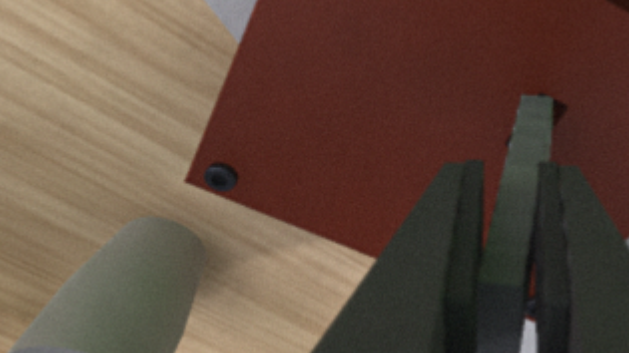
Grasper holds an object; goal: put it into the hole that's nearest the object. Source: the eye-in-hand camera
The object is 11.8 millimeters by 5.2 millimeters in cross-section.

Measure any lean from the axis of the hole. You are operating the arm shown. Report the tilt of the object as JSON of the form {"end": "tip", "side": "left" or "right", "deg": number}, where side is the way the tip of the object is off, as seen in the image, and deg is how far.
{"end": "tip", "side": "right", "deg": 5}

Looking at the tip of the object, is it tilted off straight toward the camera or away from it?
Away

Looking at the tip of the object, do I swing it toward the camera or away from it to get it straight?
Toward

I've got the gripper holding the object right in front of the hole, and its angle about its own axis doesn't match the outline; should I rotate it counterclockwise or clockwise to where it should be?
Rotate it 28° clockwise.

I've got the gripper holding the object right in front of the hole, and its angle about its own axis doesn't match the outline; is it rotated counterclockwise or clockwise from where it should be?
It's rotated 28° counterclockwise from where it should be.

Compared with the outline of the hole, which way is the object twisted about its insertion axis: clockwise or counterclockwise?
It's twisted counterclockwise.
